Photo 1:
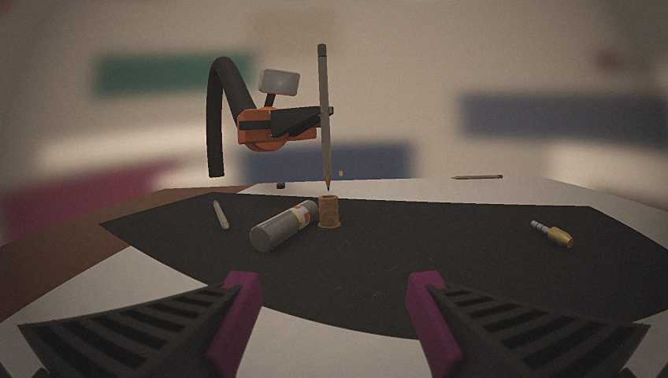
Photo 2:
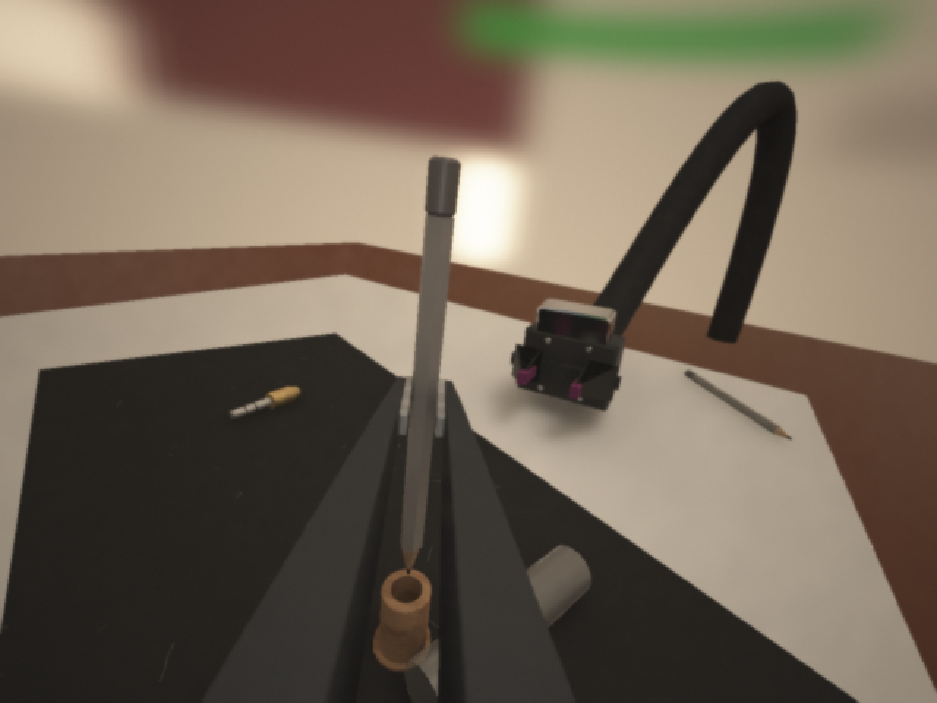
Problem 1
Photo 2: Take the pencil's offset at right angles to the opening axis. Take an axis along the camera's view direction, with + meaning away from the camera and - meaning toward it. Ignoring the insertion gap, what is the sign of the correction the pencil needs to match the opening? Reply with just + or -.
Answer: -

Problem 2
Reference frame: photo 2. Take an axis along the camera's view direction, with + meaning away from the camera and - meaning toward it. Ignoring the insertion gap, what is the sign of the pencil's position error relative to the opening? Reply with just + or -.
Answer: +

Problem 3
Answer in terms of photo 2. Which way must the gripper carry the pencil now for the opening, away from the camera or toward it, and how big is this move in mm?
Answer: Toward the camera, 2 mm.
